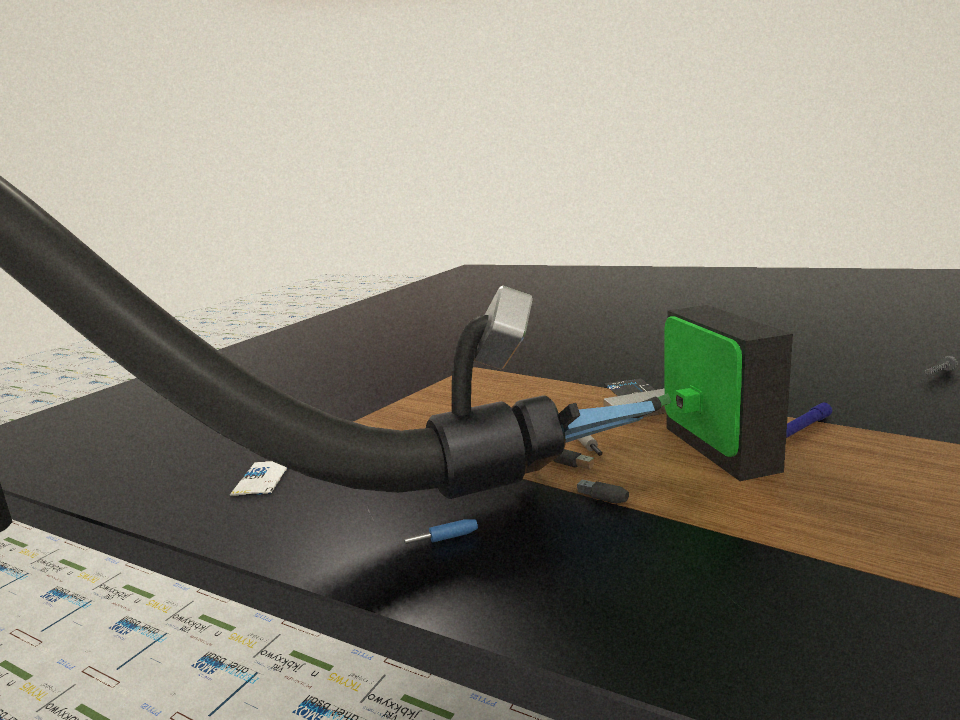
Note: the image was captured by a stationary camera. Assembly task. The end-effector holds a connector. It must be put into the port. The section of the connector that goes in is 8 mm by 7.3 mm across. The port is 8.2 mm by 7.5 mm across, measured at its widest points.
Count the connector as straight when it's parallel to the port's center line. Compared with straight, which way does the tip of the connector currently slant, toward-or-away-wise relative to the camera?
Away from the camera

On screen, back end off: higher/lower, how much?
Lower, 10°

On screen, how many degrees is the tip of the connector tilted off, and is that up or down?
10°, up

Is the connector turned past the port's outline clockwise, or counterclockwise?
counterclockwise

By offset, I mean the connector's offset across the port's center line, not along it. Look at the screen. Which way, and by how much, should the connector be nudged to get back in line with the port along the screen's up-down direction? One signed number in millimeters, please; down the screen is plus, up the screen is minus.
+3.9 mm
